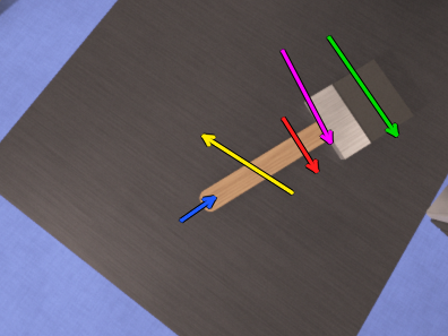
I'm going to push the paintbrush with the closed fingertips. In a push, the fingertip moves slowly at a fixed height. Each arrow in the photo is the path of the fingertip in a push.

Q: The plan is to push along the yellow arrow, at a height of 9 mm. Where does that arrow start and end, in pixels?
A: From [292, 192] to [203, 136]

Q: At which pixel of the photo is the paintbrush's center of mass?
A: [324, 129]

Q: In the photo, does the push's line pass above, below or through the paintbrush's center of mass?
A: Below it

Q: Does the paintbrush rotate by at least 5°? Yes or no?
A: Yes
